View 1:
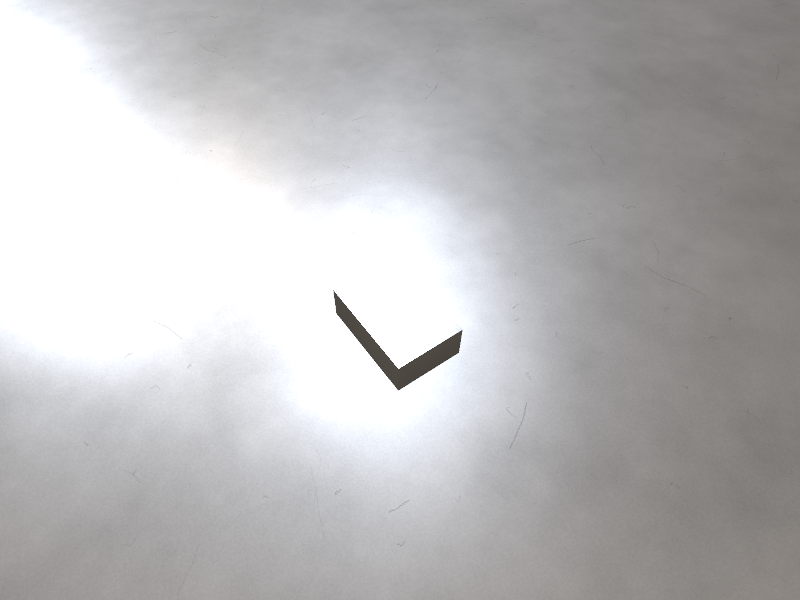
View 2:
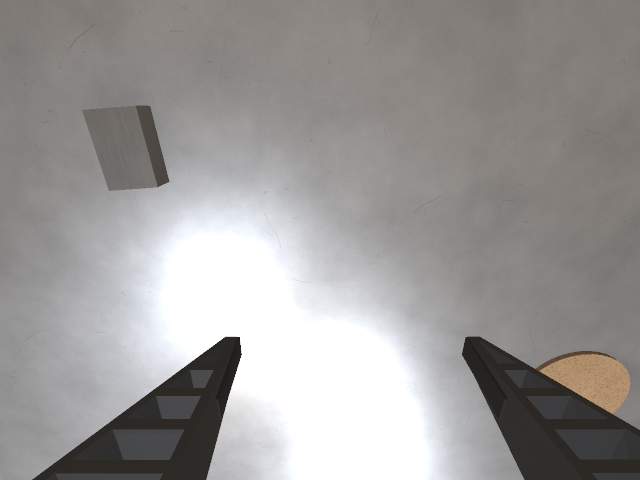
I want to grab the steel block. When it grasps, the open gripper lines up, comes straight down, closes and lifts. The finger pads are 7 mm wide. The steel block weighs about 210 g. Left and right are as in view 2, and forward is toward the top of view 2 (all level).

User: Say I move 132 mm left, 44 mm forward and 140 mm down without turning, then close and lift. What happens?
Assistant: It's held firmly, and lifts cleanly.

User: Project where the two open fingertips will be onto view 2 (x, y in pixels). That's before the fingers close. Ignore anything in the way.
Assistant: (82, 146) and (185, 146)

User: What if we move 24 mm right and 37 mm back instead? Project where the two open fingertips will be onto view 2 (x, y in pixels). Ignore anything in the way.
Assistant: (319, 429) and (513, 429)

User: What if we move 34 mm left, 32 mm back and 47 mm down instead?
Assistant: (198, 331) and (340, 331)

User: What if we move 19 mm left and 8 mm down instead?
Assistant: (189, 329) and (397, 329)

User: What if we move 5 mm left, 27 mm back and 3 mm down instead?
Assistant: (235, 403) and (432, 403)

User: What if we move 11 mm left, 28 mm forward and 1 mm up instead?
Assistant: (190, 266) and (443, 266)

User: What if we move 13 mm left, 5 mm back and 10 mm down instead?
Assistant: (211, 338) and (411, 338)

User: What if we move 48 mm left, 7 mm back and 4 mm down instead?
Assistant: (99, 352) and (308, 352)
